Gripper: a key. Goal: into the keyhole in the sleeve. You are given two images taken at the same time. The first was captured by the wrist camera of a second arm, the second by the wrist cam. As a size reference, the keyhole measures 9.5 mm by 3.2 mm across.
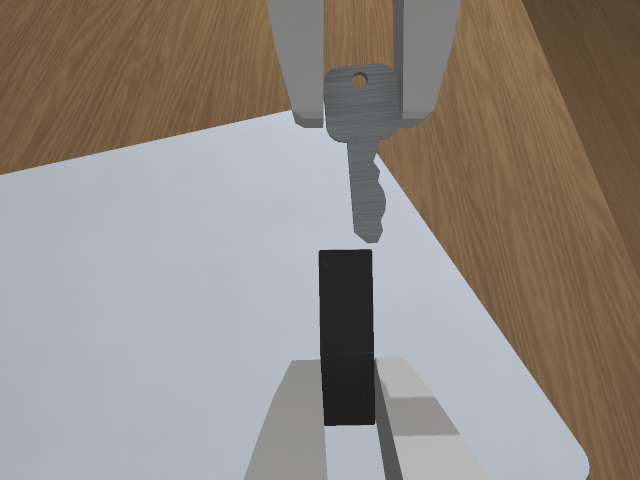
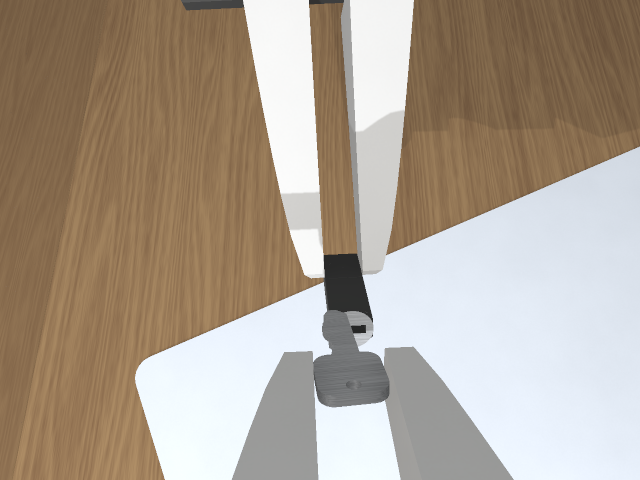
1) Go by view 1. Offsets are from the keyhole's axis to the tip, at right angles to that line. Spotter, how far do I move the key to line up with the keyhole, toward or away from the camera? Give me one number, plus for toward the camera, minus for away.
-7.4 mm

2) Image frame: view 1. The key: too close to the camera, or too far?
Too close

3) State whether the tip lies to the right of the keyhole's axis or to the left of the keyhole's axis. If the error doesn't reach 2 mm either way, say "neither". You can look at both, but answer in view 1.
right

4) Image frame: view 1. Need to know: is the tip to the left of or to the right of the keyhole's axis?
right

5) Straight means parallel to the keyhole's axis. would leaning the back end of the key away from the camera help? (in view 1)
yes

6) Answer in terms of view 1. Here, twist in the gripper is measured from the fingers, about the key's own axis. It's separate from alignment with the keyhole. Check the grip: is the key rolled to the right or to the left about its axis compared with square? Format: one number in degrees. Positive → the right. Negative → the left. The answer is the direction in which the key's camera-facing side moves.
0

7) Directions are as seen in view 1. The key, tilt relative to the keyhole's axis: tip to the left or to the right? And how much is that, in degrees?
right, 4°

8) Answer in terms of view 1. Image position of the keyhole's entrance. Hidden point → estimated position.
(344, 249)

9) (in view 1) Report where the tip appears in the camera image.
(372, 242)

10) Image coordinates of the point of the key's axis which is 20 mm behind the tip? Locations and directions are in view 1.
(365, 165)

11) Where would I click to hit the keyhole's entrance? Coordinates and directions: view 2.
(351, 329)

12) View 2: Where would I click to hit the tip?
(331, 313)

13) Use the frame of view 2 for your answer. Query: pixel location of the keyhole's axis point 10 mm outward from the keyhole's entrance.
(354, 348)

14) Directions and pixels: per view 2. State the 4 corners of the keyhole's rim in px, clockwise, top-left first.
(337, 326), (365, 324), (365, 332), (337, 334)

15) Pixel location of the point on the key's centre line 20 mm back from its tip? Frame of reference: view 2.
(341, 346)

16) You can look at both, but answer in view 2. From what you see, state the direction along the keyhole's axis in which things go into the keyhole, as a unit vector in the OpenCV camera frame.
[-0.05, -0.44, 0.90]

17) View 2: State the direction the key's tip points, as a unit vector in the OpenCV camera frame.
[-0.12, -0.35, 0.93]

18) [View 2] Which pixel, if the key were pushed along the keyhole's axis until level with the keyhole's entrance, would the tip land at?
(331, 310)

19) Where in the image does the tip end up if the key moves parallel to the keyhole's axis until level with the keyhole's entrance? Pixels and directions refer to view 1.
(372, 249)
